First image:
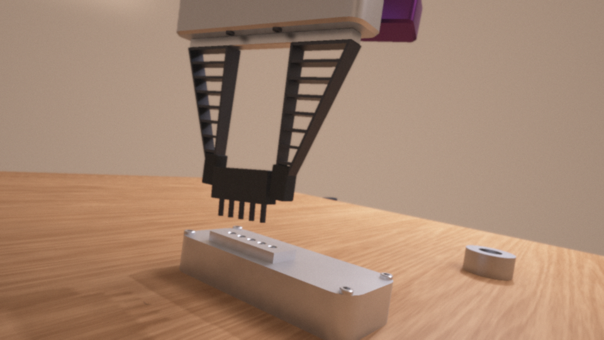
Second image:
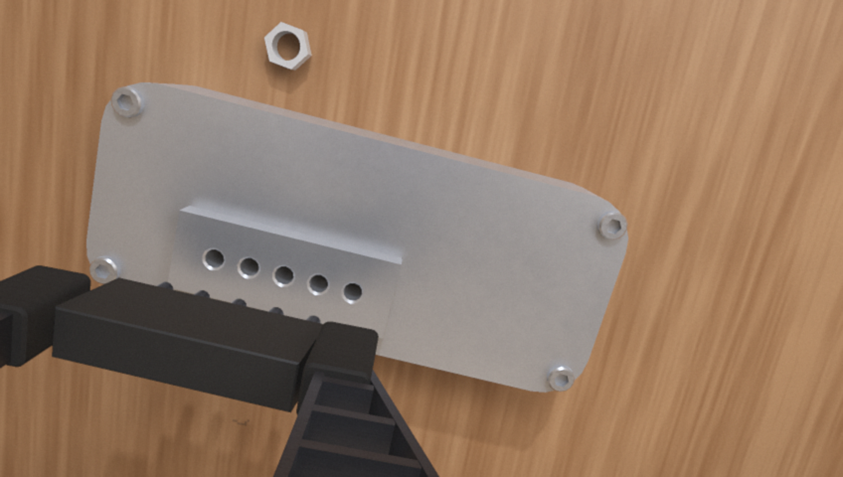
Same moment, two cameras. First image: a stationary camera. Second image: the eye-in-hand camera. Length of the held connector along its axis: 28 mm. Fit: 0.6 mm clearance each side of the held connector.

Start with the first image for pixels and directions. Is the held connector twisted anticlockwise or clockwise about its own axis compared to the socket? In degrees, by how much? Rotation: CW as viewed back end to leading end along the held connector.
anticlockwise, 3 deg
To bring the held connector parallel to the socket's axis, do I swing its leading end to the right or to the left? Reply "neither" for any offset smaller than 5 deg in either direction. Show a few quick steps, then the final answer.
Leading end at (240, 219)
20 mm back along its center line: (243, 183)
If it were straight, that would be at (245, 183)
The difference has a component of 2.0 px to the left
At about 1.8 px/mm, that's 2.0 / 1.8 = 1.1 mm
Its back end leans asin(1.1 / 20) = 3° that way, so its leading end points to the right
=> neither
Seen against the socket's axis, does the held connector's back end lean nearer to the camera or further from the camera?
further
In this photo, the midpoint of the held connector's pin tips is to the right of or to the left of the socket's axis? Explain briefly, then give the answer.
Leading end at (240, 219), socket at (251, 239)
Gap along the axis ≈ 10.8 mm
Pushed straight in, it lands at (238, 237)
Its miss has a component of 13.6 px to the left
Scale that way ≈ 1.79 px/mm
Offset = 13.6 / 1.79 = 7.6 mm
=> left
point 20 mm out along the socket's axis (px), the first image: (256, 204)
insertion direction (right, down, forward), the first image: [-0.14, 0.99, 0.04]
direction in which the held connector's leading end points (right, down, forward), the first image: [-0.08, 1.00, -0.01]
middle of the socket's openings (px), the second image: (283, 276)
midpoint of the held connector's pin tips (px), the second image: (239, 305)
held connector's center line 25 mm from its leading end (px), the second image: (182, 352)
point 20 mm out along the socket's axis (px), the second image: (259, 306)
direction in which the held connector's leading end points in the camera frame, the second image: [0.08, -0.20, 0.98]
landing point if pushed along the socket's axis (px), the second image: (253, 289)
